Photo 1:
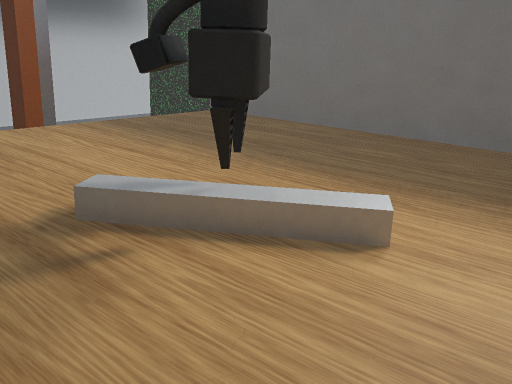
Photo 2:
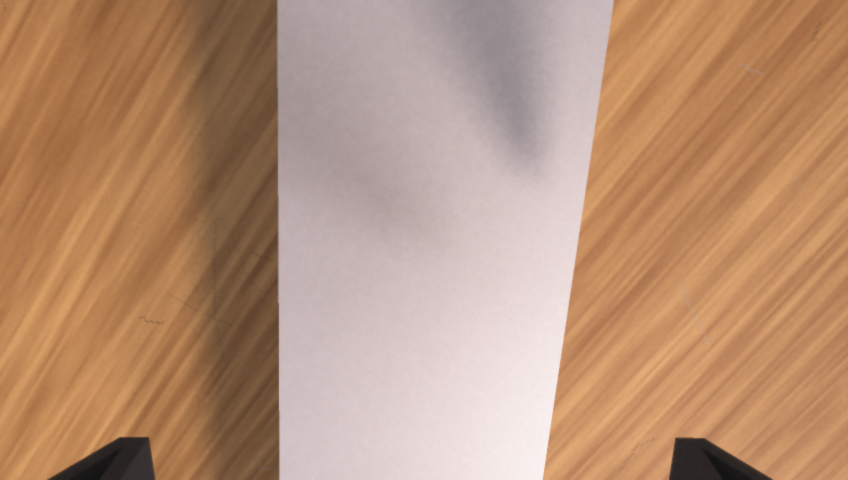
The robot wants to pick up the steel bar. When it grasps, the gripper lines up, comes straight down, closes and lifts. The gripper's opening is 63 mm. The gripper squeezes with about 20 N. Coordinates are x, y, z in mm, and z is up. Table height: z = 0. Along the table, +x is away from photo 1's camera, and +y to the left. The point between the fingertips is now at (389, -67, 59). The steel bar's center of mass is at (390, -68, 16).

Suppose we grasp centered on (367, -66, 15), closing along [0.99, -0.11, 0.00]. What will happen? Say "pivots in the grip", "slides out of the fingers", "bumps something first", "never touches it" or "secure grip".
bumps something first
